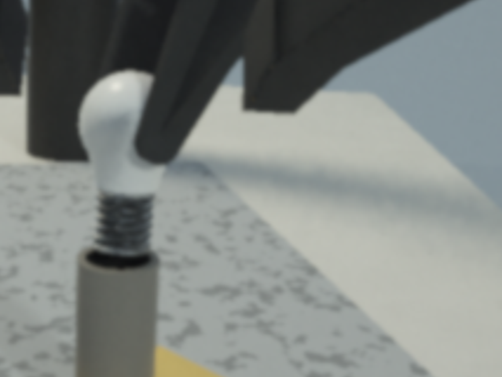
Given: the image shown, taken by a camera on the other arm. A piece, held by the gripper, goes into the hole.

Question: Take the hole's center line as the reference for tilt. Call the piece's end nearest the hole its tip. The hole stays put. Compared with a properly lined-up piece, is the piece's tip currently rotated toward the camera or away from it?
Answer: The tip is rotated 5.4° toward the camera.
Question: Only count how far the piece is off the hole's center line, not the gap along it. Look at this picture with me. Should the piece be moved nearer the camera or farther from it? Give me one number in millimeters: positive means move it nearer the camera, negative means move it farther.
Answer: +5.3 mm
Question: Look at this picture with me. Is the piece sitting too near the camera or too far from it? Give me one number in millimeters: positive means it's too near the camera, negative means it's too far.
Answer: -5.3 mm
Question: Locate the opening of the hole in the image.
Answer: (118, 257)
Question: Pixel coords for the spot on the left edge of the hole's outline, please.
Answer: (84, 256)
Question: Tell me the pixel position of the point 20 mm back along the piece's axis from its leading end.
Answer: (126, 177)
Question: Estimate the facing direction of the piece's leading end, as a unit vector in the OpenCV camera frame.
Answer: [-0.07, 0.99, 0.15]
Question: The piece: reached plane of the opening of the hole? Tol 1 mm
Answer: Yes
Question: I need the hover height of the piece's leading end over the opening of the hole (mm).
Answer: 0.9
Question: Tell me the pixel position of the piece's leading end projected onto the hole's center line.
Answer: (118, 254)
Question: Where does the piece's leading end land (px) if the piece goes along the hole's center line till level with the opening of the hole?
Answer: (121, 251)
